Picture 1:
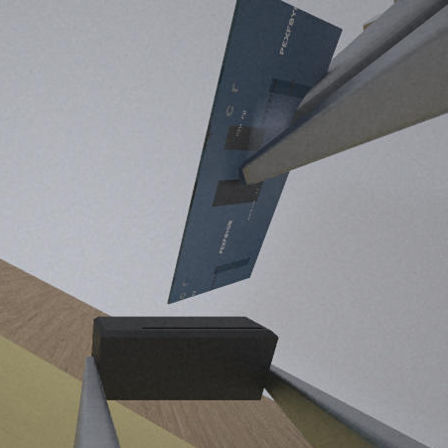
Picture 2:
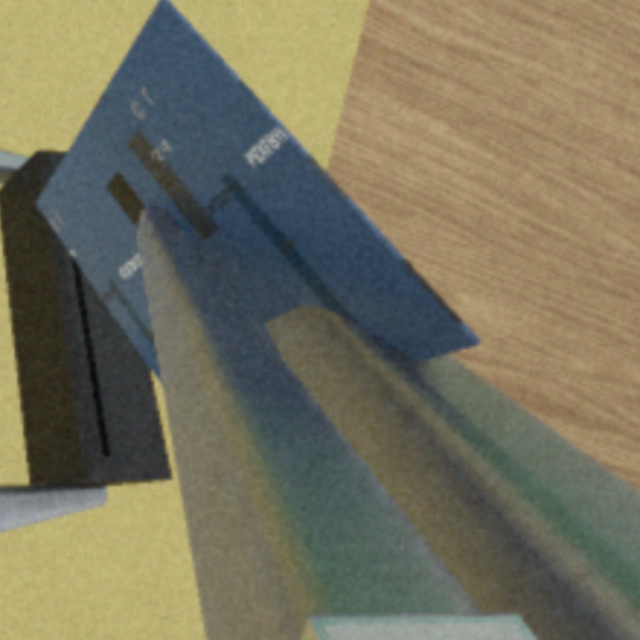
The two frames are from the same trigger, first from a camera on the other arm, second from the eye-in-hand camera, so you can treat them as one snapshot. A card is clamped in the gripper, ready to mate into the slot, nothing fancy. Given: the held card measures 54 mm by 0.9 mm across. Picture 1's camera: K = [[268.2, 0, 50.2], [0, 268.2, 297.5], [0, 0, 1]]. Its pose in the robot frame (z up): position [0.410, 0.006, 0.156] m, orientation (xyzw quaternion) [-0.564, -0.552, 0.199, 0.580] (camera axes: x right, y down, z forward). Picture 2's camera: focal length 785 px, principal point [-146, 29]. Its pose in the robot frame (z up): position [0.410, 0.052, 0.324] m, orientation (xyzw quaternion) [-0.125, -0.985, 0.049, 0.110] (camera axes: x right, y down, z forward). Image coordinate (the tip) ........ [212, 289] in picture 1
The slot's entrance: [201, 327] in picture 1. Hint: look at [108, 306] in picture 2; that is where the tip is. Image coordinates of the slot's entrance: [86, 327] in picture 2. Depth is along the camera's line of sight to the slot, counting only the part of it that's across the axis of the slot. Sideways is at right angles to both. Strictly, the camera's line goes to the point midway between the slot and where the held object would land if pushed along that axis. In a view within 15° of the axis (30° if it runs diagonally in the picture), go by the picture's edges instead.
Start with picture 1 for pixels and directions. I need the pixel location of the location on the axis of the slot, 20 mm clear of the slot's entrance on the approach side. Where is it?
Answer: [209, 285]
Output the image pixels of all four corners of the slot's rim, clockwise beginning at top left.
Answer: [142, 327], [259, 327], [262, 328], [143, 328]
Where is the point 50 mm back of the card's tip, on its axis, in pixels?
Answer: [253, 156]
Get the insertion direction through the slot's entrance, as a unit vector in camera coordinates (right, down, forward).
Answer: [0.00, 0.95, 0.31]
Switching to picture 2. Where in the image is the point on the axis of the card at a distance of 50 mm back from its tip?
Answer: [195, 235]
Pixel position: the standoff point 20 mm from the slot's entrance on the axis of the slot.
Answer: [125, 308]
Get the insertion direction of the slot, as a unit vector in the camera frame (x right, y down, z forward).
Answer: [-0.18, 0.53, 0.83]
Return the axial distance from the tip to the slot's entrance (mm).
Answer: 19.1 mm
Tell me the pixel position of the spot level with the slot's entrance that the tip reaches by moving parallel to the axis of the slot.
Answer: [73, 324]
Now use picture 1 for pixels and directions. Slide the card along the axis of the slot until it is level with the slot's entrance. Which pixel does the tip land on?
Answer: [204, 330]
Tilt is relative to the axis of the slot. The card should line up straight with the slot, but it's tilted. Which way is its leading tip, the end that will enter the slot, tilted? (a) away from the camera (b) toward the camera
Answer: a
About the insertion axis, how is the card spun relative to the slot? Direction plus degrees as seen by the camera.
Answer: CCW 28°
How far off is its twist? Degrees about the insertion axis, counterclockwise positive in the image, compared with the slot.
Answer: +28
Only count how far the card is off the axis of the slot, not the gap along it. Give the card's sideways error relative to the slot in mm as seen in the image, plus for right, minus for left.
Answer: +1.2 mm
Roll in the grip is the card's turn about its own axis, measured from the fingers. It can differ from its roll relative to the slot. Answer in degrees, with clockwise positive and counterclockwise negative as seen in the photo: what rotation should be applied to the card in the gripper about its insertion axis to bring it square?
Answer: +28°
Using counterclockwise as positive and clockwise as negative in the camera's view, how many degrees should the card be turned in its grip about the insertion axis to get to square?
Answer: -28°
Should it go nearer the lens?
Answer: No
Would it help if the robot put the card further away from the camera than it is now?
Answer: Yes
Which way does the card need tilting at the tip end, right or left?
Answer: Right
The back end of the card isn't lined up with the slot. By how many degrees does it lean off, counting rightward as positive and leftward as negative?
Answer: +5°
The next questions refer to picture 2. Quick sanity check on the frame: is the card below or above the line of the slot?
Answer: Above
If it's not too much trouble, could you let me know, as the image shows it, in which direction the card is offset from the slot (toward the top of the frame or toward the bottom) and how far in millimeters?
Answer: Toward the top of the frame, 1.8 mm
